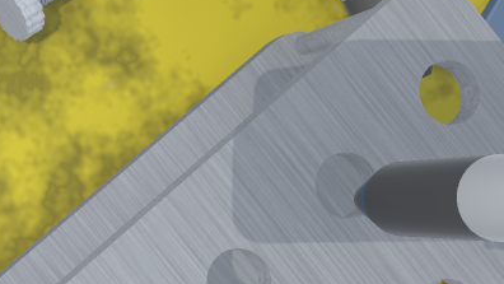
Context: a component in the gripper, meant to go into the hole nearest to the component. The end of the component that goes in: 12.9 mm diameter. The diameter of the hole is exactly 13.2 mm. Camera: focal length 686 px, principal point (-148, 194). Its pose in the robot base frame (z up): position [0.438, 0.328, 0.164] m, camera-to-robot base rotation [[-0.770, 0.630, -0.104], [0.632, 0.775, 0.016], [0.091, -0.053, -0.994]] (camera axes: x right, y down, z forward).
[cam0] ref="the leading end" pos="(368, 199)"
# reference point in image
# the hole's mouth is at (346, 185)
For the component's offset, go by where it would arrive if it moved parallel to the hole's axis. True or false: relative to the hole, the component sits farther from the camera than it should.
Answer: False

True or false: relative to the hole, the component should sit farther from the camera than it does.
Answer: True

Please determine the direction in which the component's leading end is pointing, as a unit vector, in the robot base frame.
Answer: [-0.09, 0.02, -1.00]

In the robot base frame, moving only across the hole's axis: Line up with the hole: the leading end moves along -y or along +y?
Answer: -y

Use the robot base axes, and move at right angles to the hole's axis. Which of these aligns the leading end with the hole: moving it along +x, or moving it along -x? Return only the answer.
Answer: -x

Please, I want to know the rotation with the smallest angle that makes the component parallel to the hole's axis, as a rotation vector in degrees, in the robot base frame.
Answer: [-1, -5, 0]

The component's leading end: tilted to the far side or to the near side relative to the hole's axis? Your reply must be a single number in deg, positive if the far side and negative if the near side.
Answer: 5

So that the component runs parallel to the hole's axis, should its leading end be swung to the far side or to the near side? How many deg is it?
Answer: near side, 5°

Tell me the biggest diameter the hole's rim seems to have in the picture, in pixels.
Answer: 67 px

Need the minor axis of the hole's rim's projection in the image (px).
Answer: 61 px

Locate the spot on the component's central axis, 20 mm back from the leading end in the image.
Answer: (466, 198)

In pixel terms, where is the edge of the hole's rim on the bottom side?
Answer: (350, 218)

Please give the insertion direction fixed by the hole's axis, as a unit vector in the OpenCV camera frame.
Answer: [-0.09, 0.05, 0.99]

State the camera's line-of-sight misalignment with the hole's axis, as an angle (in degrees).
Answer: 41°

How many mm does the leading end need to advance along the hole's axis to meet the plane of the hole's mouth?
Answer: 7 mm

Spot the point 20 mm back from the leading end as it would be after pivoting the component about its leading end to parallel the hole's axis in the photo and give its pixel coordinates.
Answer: (475, 193)

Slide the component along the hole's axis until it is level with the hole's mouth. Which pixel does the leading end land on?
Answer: (336, 200)

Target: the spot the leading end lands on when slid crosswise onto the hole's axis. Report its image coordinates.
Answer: (379, 182)
